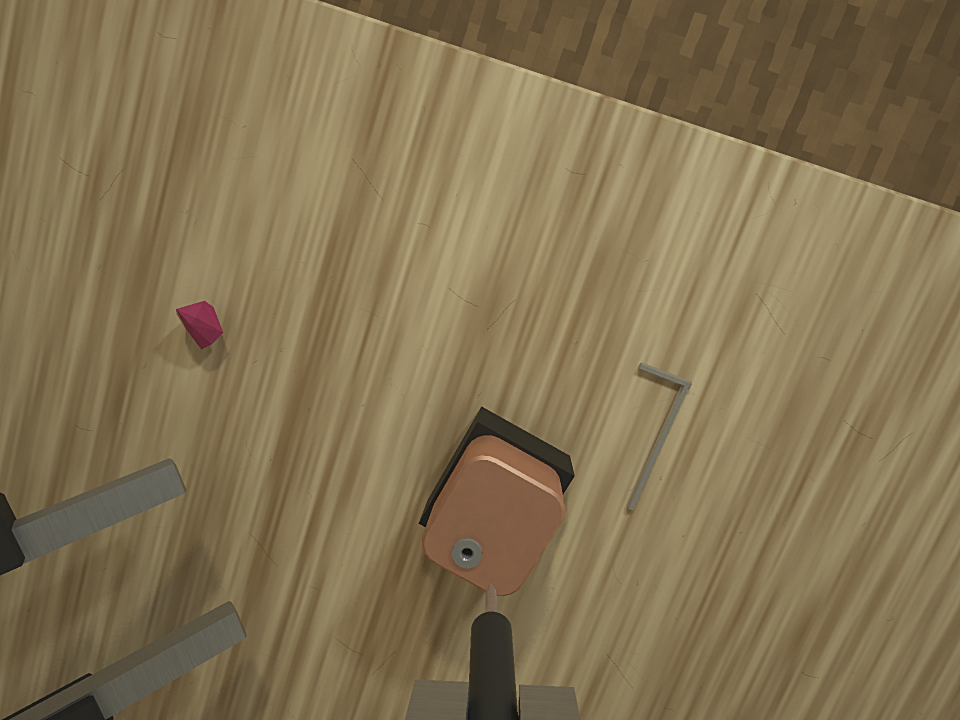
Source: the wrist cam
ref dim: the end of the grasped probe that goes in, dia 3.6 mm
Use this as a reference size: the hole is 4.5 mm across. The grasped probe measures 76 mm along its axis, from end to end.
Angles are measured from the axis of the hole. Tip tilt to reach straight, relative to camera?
2° toward the camera.
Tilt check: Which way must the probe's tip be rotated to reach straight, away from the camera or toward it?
The tip must be rotated 2° toward the camera.
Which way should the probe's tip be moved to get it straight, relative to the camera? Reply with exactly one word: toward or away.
toward
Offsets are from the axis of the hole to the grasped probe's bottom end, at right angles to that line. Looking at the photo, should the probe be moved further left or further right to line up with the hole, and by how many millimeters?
Further left, 10 mm
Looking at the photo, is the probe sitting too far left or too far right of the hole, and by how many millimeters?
Too far right, 10 mm
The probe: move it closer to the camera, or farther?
Farther
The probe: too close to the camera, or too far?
Too close
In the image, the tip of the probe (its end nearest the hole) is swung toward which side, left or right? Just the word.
left
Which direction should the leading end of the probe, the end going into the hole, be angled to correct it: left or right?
right
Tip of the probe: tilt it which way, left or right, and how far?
3° to the right
